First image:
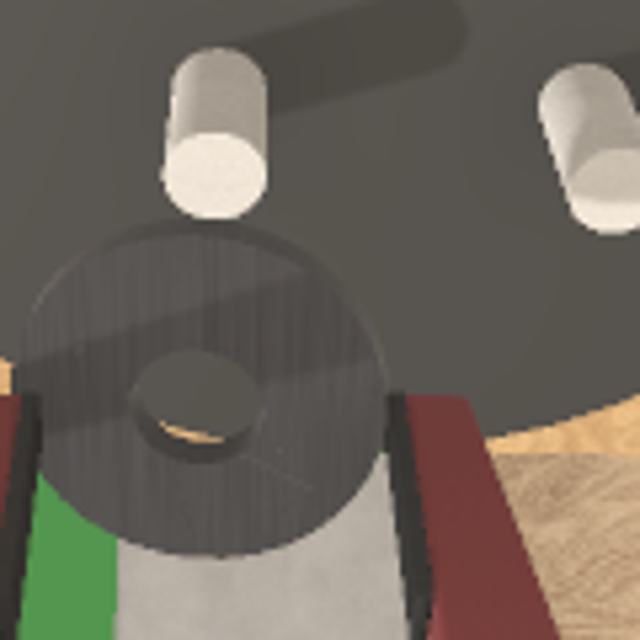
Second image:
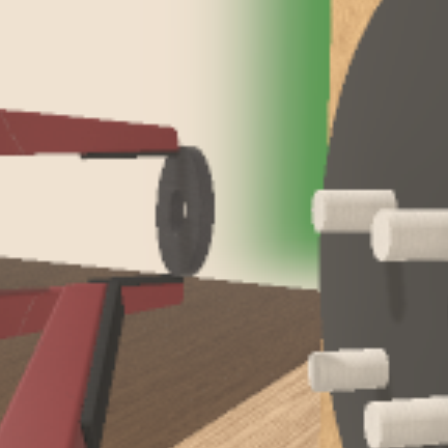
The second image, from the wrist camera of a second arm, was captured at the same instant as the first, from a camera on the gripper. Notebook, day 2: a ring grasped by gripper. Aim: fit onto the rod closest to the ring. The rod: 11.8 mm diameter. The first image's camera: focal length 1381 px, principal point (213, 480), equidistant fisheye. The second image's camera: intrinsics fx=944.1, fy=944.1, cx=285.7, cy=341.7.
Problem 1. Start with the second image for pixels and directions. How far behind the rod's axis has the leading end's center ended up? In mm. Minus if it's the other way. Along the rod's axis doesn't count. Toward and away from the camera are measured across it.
1.0

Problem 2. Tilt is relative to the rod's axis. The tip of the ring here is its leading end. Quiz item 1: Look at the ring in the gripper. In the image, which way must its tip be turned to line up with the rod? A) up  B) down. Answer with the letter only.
A

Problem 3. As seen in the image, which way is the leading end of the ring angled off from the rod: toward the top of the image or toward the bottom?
bottom

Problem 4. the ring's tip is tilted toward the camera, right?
no
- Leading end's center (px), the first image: (201, 386)
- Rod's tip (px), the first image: (214, 176)
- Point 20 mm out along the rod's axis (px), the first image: (209, 278)
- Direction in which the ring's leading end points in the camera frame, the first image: [0.11, -0.57, 0.82]
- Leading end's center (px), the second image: (190, 212)
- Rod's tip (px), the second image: (318, 211)
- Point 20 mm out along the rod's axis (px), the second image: (249, 212)
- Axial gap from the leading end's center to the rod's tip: 36.0 mm
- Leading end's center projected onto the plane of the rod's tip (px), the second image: (317, 209)
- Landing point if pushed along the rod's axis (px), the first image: (212, 184)

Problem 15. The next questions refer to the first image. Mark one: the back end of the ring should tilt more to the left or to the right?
right

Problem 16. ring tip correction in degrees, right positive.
-5
